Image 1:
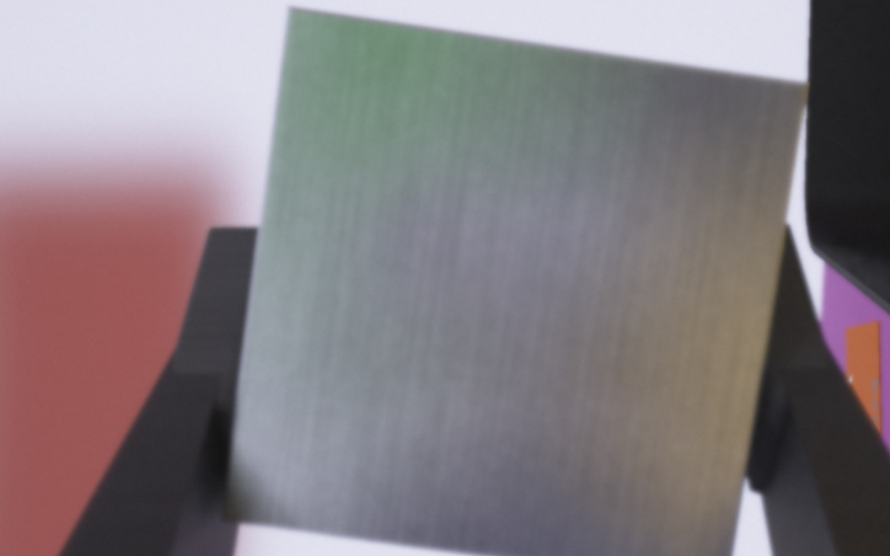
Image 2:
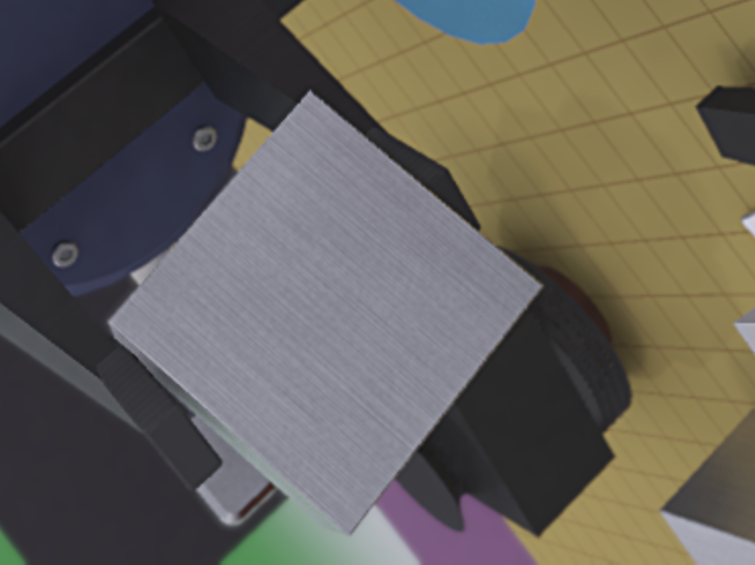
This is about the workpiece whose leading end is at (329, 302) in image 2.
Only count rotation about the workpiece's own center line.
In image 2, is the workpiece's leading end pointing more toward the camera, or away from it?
toward

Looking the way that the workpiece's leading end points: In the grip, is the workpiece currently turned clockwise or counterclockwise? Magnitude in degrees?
9° clockwise
